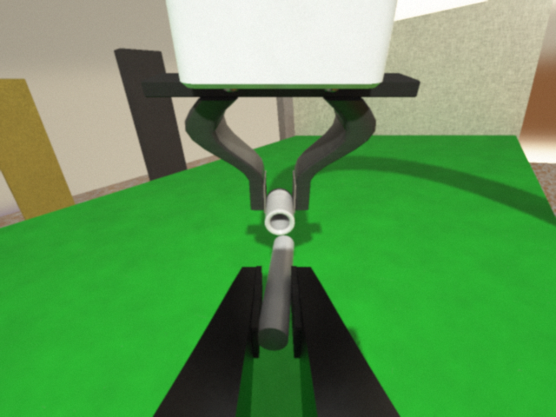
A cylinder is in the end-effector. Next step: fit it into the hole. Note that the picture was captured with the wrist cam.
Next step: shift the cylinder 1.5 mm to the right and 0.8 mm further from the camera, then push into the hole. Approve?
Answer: Not yet. That move goes the wrong way. Tilt the cylinder's back end 5° to the right and 5° further from the camera, pivoting on its tip. Move the cylinder 1.5 mm to the left and 0.8 mm further from the camera. Then push it straight in.

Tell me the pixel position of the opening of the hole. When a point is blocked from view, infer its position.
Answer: (279, 223)

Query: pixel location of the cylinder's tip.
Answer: (283, 244)

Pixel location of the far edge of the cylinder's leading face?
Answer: (284, 253)

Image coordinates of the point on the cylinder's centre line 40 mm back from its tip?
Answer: (274, 320)

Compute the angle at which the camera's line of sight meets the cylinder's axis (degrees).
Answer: 33°

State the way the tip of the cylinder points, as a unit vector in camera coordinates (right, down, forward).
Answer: [0.09, -0.43, 0.90]

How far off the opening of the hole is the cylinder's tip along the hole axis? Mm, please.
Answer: 17.2 mm

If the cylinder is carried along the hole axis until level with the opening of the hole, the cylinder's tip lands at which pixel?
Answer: (283, 221)

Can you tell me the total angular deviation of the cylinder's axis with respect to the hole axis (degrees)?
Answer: 7°
